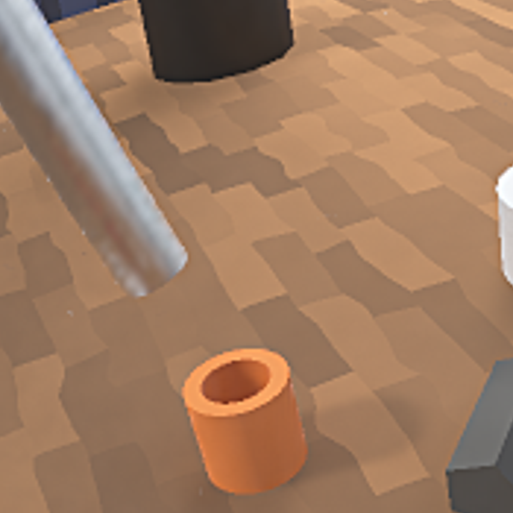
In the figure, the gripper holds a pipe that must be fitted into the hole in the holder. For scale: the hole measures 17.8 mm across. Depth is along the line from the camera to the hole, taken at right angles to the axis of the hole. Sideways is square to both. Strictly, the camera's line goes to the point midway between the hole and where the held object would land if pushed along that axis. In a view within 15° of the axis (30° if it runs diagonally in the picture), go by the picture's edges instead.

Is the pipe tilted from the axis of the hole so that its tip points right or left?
Right
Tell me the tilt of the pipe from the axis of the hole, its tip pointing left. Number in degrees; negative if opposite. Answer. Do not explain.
-16
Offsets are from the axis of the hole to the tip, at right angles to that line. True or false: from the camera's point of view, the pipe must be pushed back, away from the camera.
True
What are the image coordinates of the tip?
(155, 272)
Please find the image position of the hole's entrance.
(235, 381)
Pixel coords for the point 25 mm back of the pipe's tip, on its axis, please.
(97, 183)
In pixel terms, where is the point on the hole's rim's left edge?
(201, 391)
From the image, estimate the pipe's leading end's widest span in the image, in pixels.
75
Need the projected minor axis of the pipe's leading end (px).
30
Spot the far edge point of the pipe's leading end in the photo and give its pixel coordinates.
(152, 257)
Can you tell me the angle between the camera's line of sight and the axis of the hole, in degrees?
55
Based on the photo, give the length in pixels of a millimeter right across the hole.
4.1
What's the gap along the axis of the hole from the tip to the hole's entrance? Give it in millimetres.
37.8 mm
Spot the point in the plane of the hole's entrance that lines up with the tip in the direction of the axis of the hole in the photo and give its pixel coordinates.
(194, 406)
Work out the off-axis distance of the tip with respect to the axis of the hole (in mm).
12.5
